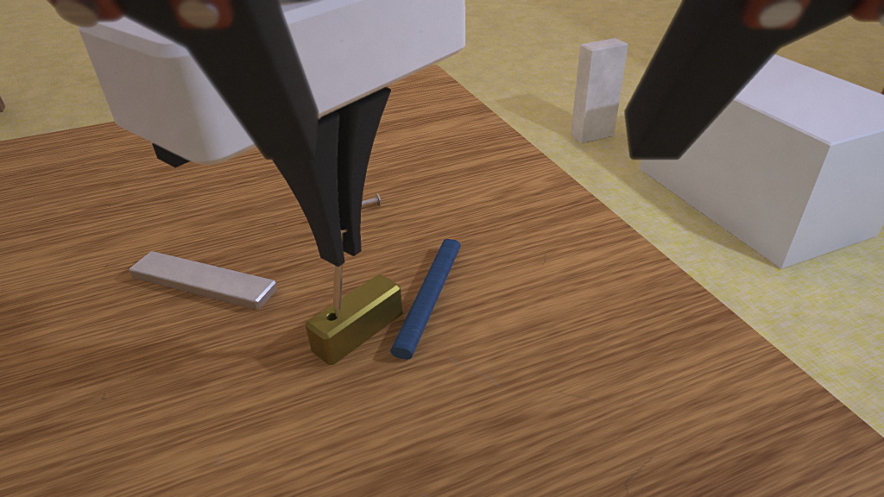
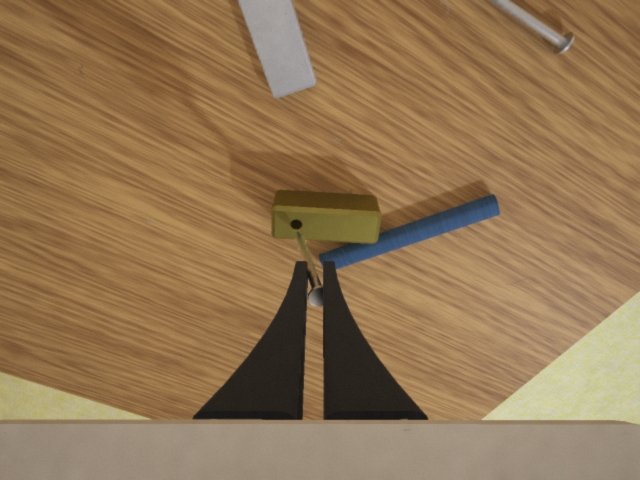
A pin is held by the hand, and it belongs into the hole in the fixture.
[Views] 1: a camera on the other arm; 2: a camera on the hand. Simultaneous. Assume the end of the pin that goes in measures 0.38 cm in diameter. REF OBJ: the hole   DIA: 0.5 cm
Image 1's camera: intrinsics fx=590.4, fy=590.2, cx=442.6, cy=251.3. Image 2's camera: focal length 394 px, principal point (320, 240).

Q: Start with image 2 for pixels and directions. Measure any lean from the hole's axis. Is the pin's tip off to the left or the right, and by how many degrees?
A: The left, 13°

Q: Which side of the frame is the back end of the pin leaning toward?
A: Right

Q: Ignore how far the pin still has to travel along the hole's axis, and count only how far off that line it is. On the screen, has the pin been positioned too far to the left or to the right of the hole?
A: It has been positioned too far to the right.

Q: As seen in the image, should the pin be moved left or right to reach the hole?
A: Left

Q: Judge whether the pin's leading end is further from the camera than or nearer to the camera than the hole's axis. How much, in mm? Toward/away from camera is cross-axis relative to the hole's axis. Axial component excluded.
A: Further, 2.8 mm

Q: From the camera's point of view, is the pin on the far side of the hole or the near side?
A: The far side
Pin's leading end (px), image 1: (336, 316)
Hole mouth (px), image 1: (332, 316)
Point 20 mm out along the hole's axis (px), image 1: (325, 283)
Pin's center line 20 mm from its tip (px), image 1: (338, 278)
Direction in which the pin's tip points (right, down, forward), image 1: [-0.11, 0.88, 0.45]
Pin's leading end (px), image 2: (297, 231)
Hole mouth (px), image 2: (296, 224)
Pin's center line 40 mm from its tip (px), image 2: (316, 286)
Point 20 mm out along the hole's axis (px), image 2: (293, 249)
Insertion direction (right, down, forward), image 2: [0.00, -0.51, 0.86]
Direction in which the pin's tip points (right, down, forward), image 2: [-0.22, -0.50, 0.84]
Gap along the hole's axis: 1.1 mm
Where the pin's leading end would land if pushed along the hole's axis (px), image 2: (297, 230)
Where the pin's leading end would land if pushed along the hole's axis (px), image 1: (337, 318)

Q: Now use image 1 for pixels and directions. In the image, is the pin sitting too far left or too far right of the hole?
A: Right

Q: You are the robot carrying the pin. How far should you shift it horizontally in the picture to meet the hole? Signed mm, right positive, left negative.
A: -2.0 mm
